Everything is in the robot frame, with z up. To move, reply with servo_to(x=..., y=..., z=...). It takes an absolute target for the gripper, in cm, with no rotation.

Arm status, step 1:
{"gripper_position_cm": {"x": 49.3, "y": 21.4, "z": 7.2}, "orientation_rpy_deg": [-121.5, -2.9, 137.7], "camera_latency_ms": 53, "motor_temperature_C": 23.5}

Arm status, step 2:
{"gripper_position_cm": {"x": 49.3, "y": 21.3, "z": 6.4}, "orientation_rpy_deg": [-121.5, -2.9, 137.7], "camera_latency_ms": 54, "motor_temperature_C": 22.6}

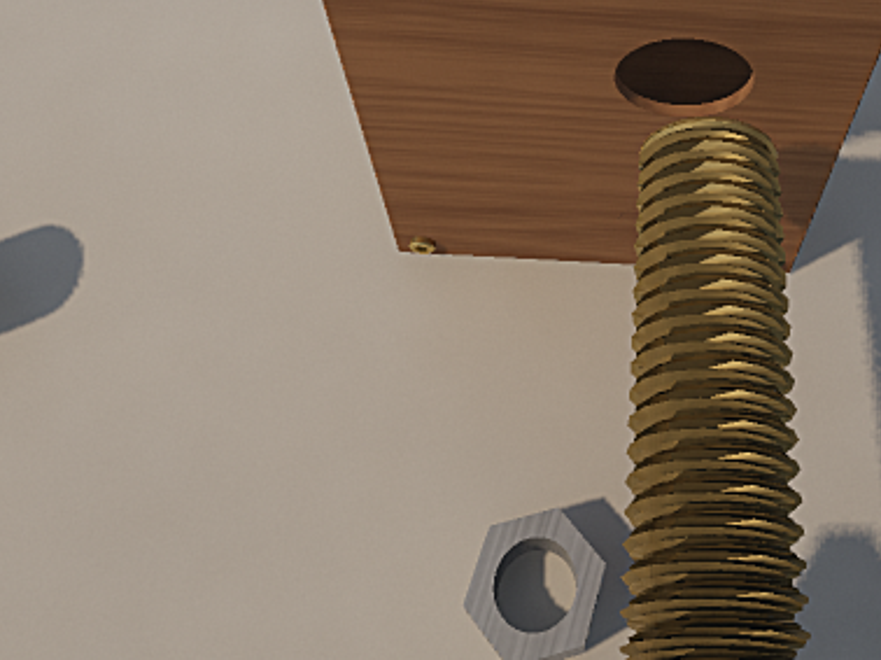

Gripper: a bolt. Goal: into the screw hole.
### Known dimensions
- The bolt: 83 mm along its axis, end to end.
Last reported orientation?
[-121.5, -2.9, 137.7]
